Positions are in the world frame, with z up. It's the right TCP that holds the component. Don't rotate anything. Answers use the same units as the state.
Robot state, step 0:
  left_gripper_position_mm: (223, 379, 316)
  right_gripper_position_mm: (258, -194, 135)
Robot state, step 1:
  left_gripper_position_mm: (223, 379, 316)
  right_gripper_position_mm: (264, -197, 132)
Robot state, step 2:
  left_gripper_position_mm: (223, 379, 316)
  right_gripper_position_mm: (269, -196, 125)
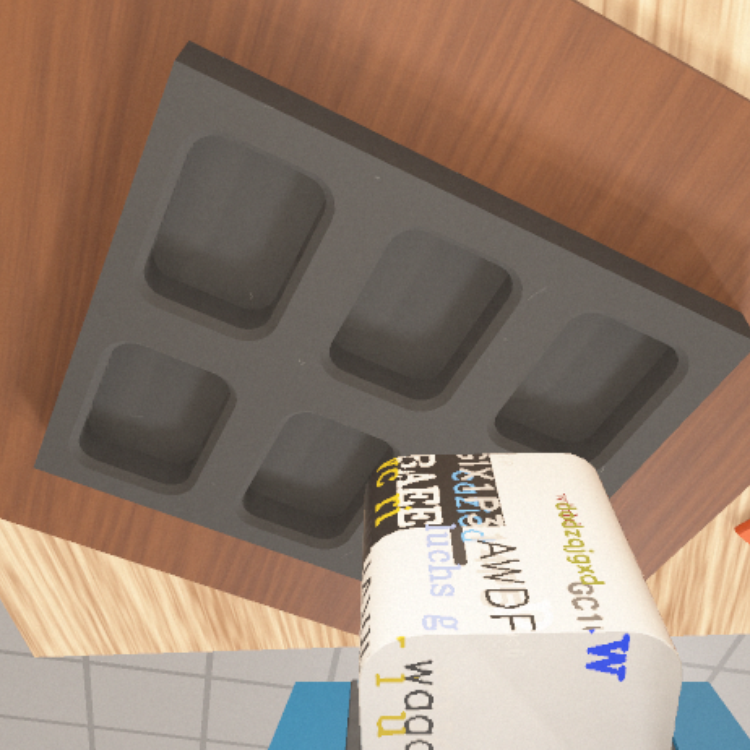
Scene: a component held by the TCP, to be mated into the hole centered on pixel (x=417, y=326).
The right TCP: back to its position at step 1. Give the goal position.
(264, -197, 132)
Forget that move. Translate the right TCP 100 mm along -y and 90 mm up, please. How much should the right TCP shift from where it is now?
(0, -100, 90)
